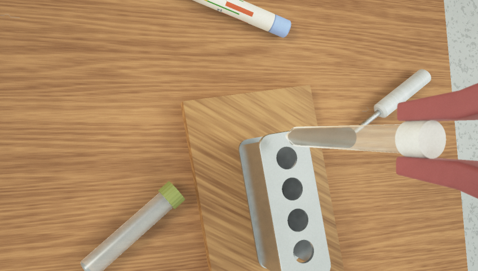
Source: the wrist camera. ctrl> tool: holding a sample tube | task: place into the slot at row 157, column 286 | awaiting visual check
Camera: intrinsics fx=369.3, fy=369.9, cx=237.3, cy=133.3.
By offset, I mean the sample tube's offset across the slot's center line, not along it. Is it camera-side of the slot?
Yes.

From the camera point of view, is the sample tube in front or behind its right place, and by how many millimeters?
In front, 5 mm

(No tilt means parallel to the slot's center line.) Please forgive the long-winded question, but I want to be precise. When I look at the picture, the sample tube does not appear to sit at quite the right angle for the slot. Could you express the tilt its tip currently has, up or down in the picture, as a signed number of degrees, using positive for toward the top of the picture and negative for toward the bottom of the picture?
+6°

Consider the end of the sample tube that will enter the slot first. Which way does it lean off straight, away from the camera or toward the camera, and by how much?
Toward the camera, 5°

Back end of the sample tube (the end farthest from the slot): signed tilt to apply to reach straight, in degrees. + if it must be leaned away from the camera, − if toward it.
-5°

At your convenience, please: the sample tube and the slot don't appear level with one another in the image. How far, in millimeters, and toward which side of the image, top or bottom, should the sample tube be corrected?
Toward the bottom, 12 mm

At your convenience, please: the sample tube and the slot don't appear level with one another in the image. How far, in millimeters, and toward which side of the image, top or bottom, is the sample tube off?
Toward the top, 12 mm

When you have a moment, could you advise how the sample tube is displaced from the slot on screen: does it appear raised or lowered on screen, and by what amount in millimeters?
Raised, 12 mm
